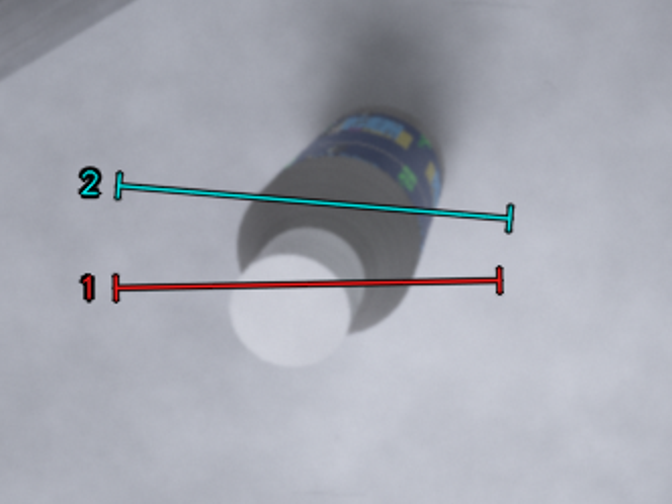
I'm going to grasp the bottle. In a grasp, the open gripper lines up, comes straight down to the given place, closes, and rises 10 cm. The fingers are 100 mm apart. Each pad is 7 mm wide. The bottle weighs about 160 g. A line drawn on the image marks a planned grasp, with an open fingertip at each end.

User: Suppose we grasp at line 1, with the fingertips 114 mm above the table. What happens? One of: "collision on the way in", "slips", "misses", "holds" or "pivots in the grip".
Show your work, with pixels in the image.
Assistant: Open fingertips: (115, 288) and (499, 280)
Way in: clear.
The fingers overlap it by 25 mm from their tips.
Width at the pads: 29 mm
Once gripped, the pads press on it about 30° from head-on.
Weight: about 160 g
Center of mass: (351, 214), 3 mm horizontally from the middle of where it's gripped
The pads can hold that.
Answer: holds
